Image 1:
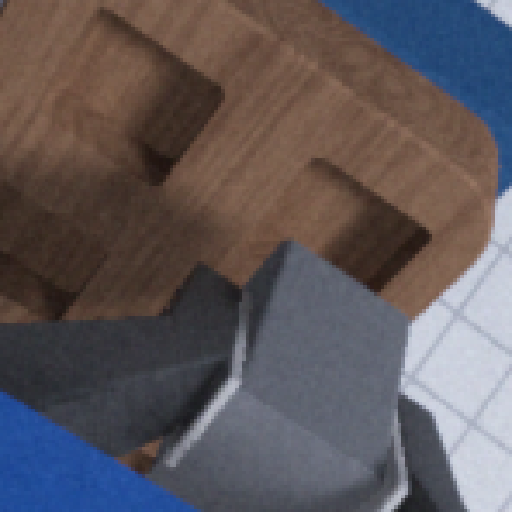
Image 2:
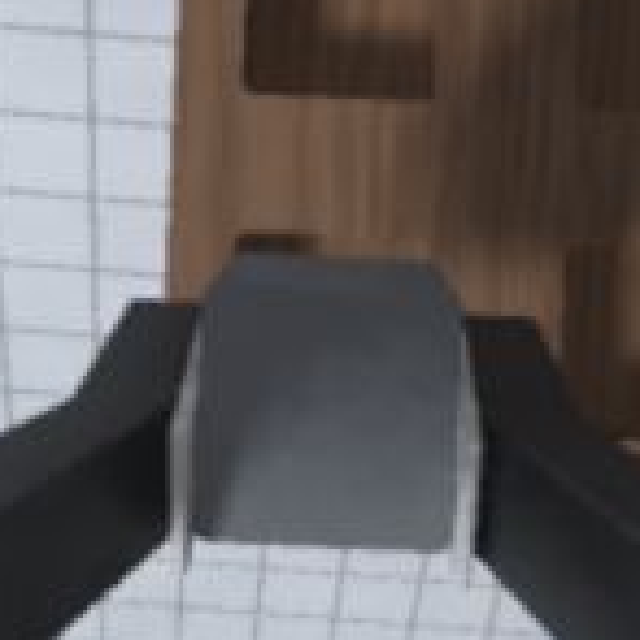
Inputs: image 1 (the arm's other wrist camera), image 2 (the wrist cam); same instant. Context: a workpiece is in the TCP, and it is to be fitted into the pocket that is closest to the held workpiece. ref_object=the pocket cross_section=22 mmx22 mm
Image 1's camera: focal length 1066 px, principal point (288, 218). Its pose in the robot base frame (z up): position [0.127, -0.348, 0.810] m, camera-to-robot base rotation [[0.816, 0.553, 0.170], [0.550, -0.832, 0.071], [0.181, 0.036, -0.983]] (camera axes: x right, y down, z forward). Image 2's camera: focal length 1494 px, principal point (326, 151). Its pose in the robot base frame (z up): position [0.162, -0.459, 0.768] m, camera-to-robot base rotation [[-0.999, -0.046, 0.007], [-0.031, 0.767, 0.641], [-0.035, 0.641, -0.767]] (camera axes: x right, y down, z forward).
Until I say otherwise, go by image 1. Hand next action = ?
It's lined up and straight, so push it straight in.
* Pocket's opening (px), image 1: (335, 240)
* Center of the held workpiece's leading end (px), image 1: (308, 323)
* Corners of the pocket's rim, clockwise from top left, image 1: (317, 152), (437, 235), (352, 319), (239, 245)
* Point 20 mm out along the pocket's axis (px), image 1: (311, 322)
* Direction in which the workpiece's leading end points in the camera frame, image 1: [0.20, -0.55, 0.81]
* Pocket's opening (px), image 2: (327, 330)
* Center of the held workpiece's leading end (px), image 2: (329, 361)
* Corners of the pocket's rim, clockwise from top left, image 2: (234, 229), (429, 238), (420, 431), (226, 422)
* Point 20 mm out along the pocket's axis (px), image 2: (326, 358)
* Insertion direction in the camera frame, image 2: [0.01, -0.02, 1.00]
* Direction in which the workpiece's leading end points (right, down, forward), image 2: [0.01, -0.02, 1.00]
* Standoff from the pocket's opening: 20.6 mm
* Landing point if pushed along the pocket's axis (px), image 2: (330, 331)
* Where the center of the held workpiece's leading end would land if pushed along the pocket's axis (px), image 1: (334, 238)

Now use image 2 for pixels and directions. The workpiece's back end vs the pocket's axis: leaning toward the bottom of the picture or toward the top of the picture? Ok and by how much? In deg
0°
